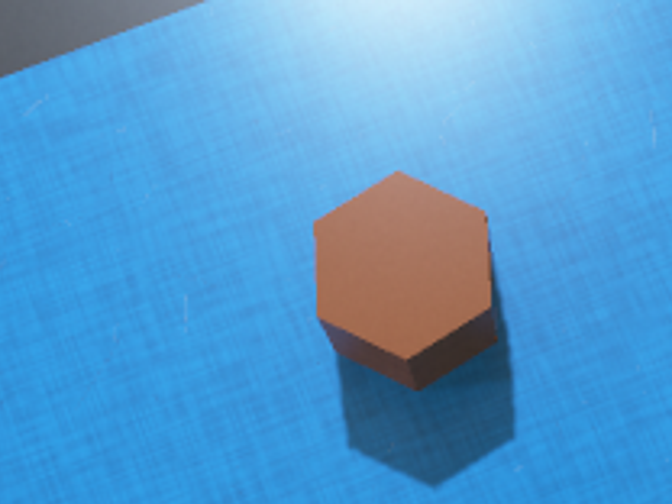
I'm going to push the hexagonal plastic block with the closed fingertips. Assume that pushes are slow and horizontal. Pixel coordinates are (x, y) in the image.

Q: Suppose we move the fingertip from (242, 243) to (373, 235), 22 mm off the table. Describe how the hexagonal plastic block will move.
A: It slides, and turns clockwise by about 25° (seen from above).
